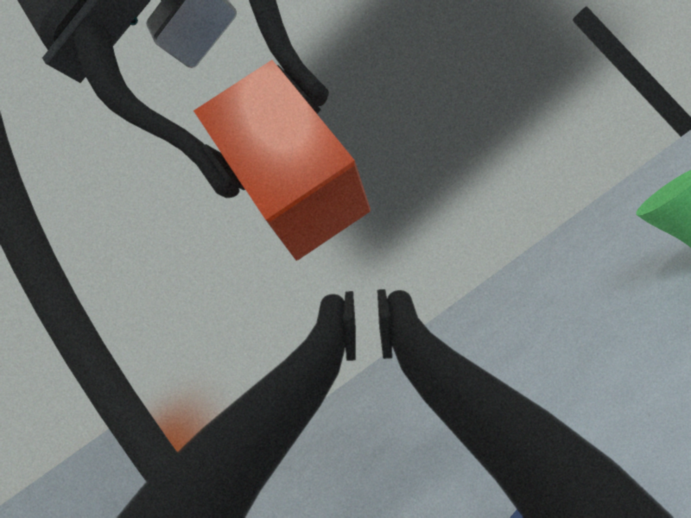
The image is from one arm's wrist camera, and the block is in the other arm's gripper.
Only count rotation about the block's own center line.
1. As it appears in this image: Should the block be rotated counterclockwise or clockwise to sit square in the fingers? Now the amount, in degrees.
17.1° counterclockwise

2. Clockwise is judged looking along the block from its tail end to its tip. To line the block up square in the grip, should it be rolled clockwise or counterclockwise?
clockwise

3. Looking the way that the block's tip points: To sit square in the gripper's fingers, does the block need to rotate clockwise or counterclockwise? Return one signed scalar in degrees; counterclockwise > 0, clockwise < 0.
-17.1
